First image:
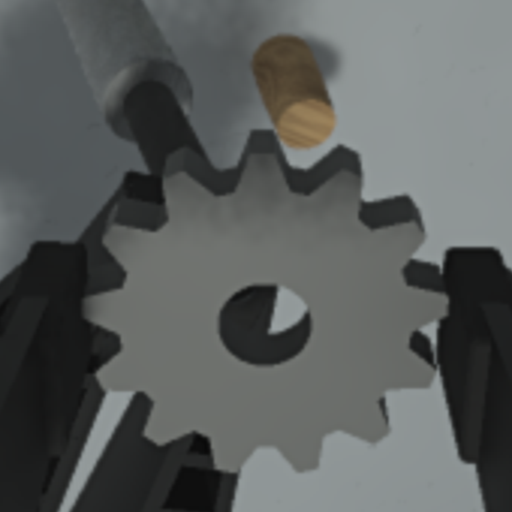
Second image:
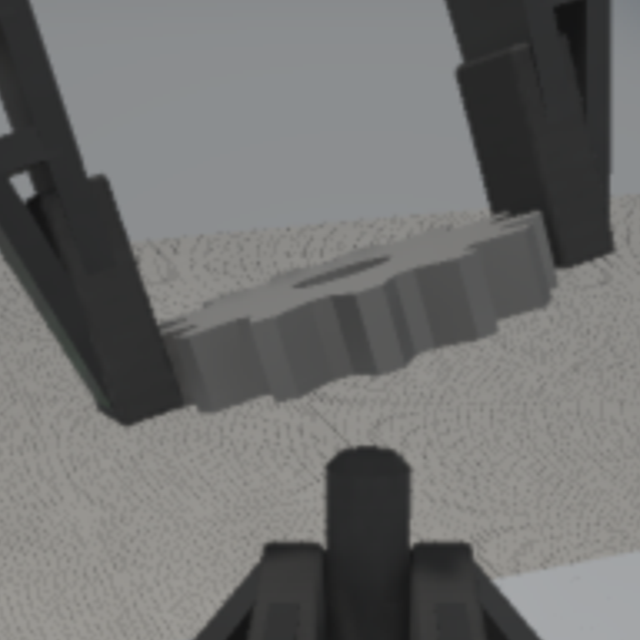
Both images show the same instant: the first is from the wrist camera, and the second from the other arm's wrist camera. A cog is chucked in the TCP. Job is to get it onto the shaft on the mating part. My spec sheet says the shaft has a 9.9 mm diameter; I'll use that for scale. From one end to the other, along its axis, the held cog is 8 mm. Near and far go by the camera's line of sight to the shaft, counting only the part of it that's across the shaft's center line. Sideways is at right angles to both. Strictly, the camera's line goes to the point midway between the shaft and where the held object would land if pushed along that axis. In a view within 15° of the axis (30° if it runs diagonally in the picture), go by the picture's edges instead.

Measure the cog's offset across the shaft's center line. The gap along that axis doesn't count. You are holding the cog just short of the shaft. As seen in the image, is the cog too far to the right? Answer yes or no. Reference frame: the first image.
Yes
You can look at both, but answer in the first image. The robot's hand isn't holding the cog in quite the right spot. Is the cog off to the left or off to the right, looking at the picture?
It's off to the right.
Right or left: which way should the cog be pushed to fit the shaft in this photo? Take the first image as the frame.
It should be pushed to the left.
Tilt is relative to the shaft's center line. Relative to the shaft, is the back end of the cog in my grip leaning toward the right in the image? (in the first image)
No
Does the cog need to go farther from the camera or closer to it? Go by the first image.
Farther from the camera, by 3.8 mm.
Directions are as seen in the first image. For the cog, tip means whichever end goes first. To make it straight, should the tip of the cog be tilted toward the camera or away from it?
The tip should be tilted 11° toward the camera.
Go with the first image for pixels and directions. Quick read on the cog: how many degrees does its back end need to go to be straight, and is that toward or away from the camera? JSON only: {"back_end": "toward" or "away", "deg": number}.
{"back_end": "away", "deg": 11}
